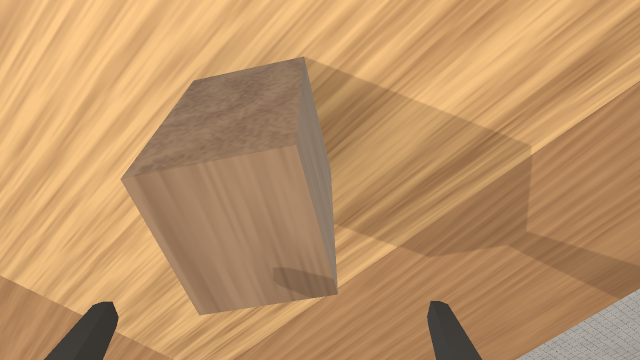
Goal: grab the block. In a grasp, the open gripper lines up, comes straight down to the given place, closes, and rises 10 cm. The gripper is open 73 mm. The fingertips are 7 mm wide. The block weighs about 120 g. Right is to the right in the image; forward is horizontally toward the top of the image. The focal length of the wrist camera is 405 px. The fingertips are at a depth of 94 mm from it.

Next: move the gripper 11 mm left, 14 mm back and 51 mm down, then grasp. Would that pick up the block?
Yes
